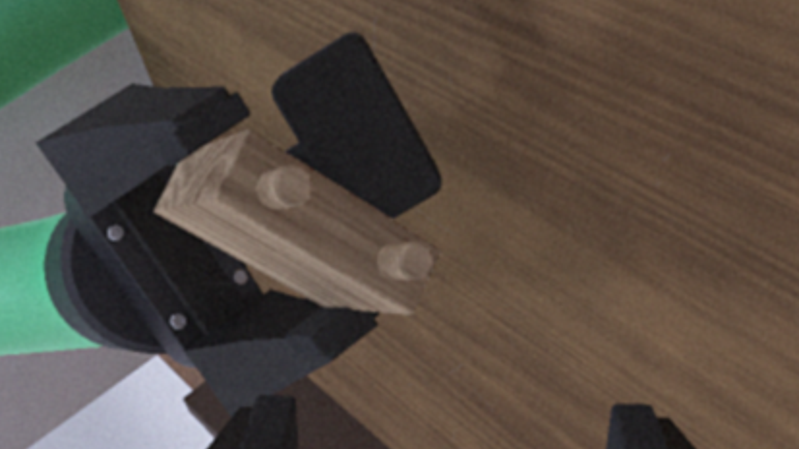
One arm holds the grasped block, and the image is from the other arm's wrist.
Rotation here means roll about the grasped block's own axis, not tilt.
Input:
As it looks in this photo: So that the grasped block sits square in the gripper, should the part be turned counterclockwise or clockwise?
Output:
clockwise

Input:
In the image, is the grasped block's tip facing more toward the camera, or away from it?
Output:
toward

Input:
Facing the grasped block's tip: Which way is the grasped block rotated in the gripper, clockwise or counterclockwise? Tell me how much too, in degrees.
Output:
28° counterclockwise
